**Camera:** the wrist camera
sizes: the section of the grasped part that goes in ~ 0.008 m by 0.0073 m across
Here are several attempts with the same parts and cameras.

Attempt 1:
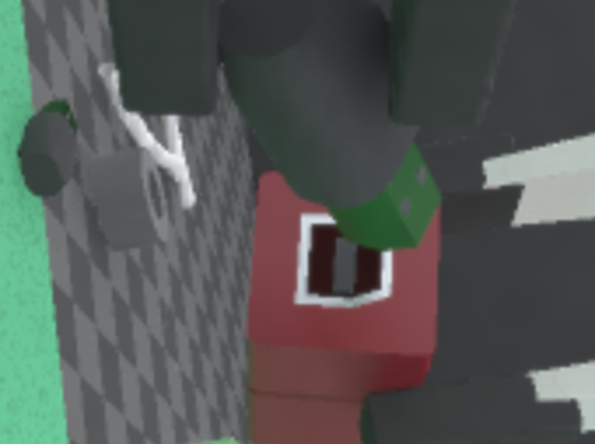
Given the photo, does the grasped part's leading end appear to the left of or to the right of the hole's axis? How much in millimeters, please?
Right, 4.4 mm
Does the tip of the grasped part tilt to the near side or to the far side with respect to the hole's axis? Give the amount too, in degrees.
Near side, 2 degrees

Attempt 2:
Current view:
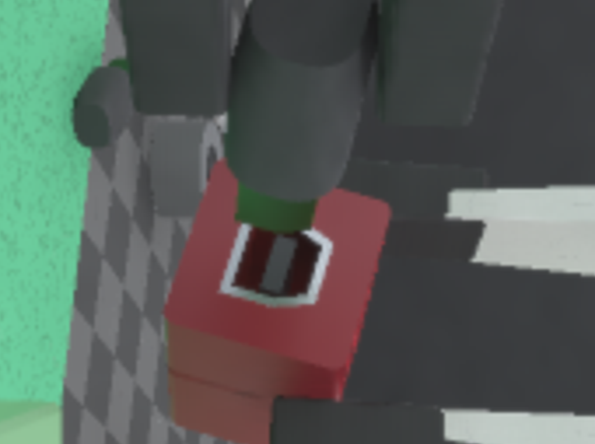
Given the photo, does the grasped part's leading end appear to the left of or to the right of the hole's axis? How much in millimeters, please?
Left, 0.5 mm
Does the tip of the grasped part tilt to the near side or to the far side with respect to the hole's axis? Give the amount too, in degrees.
0 degrees

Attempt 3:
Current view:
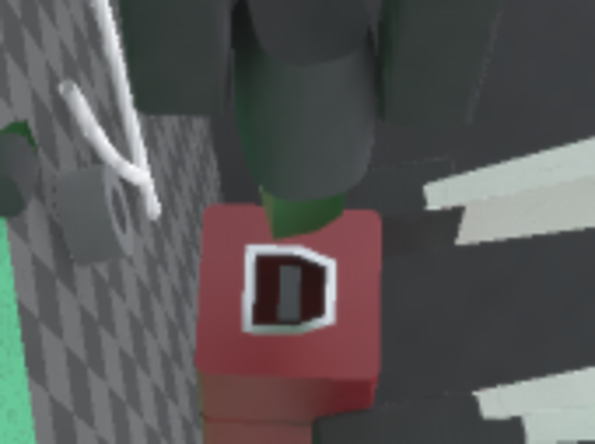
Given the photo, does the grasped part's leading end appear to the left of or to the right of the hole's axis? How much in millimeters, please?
Right, 0.4 mm
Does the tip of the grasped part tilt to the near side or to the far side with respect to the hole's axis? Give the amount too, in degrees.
Far side, 1 degree

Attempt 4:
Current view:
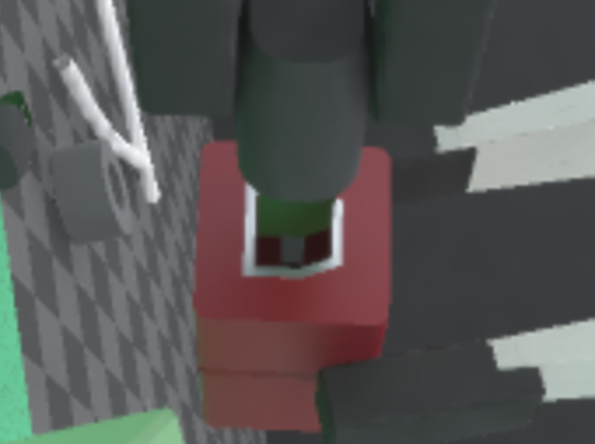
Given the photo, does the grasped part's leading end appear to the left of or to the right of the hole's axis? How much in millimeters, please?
0.0 mm
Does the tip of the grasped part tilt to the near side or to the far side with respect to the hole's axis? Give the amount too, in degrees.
0 degrees

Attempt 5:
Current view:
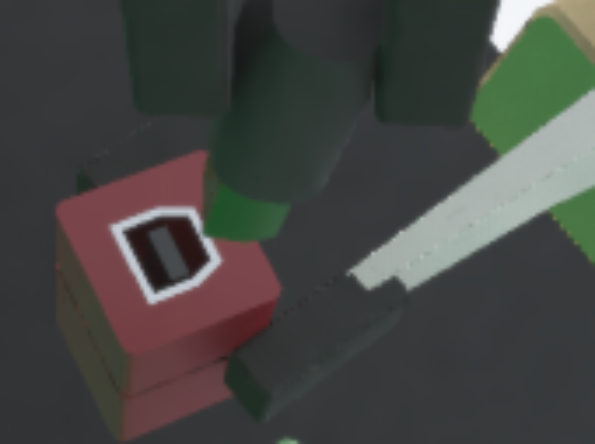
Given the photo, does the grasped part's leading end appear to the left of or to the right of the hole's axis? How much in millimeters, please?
Right, 6.2 mm
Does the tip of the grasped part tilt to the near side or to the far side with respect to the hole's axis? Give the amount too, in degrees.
Near side, 5 degrees

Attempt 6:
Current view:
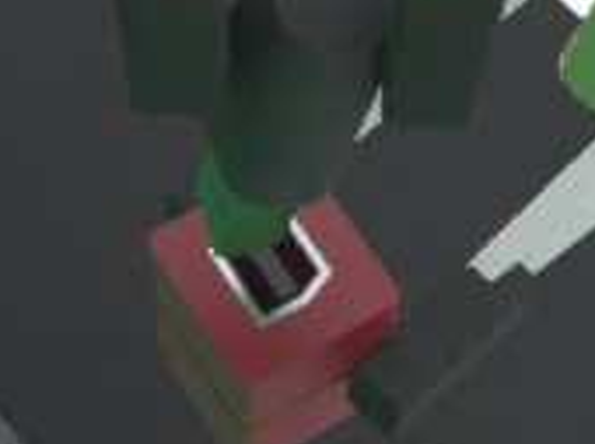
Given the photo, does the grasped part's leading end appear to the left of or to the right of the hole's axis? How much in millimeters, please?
Left, 3.6 mm
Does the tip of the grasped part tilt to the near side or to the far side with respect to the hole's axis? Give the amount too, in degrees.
Near side, 8 degrees

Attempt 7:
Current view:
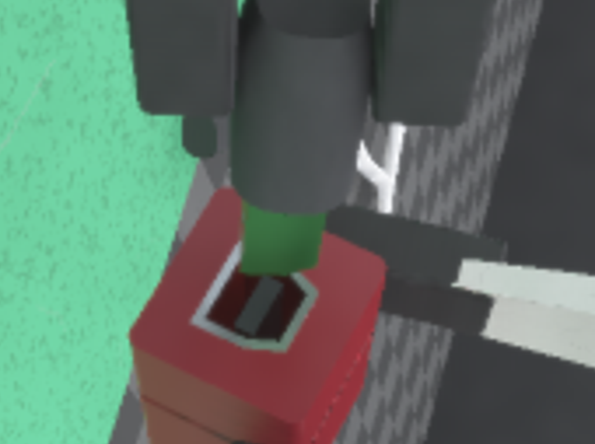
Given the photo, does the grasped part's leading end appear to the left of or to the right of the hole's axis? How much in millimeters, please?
Right, 1.7 mm
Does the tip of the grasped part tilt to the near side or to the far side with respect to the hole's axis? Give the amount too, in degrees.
Near side, 12 degrees

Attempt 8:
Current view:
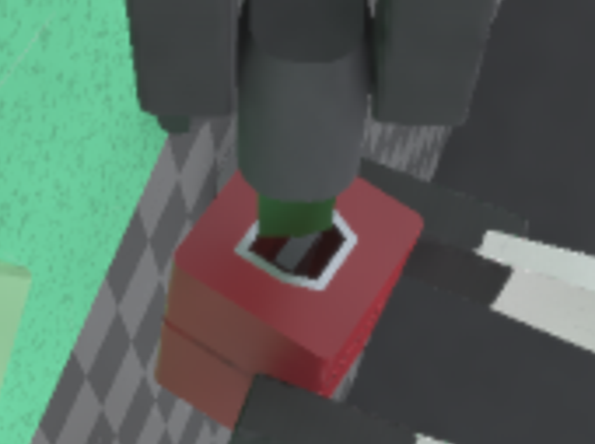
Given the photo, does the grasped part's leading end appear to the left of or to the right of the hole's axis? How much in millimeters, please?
Left, 1.7 mm
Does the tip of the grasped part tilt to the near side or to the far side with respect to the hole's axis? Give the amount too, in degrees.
Far side, 2 degrees
